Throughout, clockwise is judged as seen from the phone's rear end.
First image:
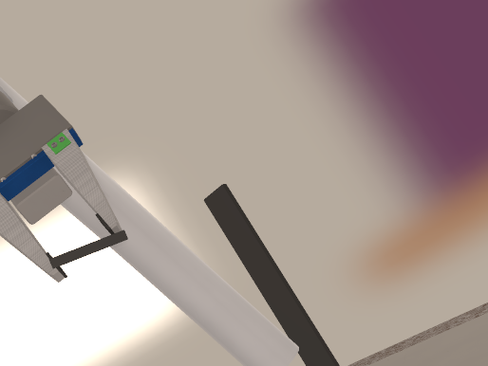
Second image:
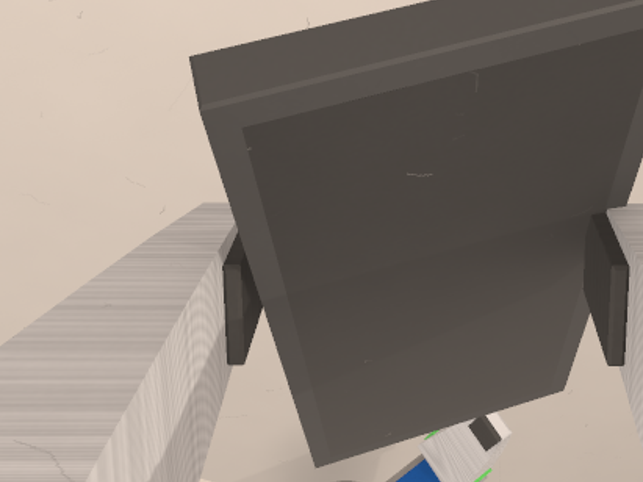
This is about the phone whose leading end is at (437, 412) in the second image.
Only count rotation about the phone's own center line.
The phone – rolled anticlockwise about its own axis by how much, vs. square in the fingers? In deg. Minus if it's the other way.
17
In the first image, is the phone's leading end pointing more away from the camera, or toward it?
Toward
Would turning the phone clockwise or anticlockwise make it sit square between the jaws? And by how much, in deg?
17 degrees clockwise
